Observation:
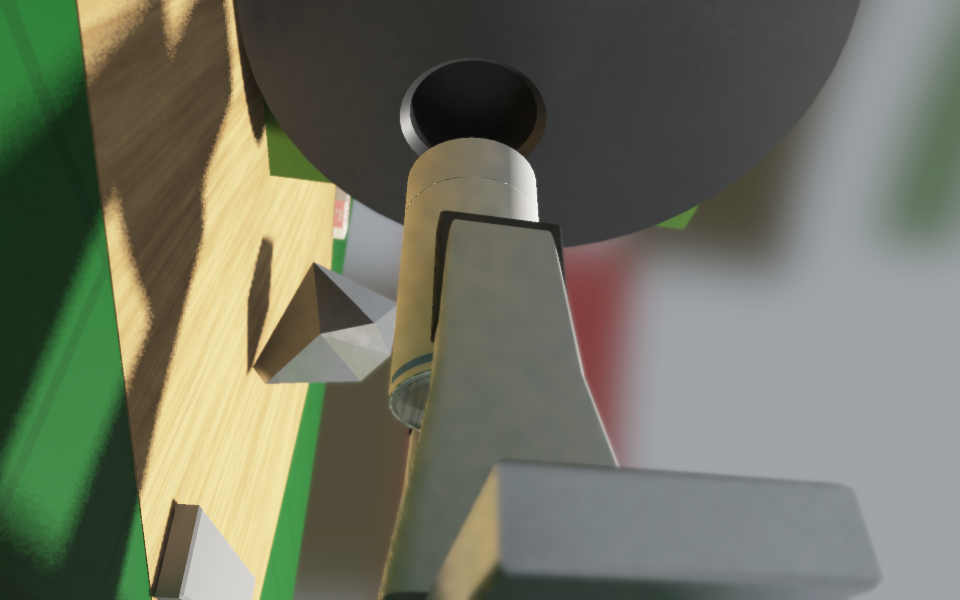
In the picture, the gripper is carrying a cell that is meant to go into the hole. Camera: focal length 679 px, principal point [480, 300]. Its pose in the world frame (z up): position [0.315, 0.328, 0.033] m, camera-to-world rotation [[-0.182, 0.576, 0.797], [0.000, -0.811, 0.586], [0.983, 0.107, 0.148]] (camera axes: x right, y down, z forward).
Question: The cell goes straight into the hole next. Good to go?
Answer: Yes. It's lined up and straight, so slide it straight in.
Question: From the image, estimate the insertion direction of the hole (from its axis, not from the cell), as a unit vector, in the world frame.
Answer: [0.00, 1.00, 0.00]
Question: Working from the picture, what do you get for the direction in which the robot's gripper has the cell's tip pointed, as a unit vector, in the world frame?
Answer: [0.00, 1.00, 0.00]
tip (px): [471, 186]
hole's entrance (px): [473, 121]
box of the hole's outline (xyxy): [409, 66, 536, 169]
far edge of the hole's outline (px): [472, 169]
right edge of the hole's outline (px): [537, 122]
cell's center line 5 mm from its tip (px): [471, 204]
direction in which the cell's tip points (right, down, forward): [0.00, -0.81, 0.59]
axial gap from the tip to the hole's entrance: 0.0193 m
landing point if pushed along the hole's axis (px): [472, 123]
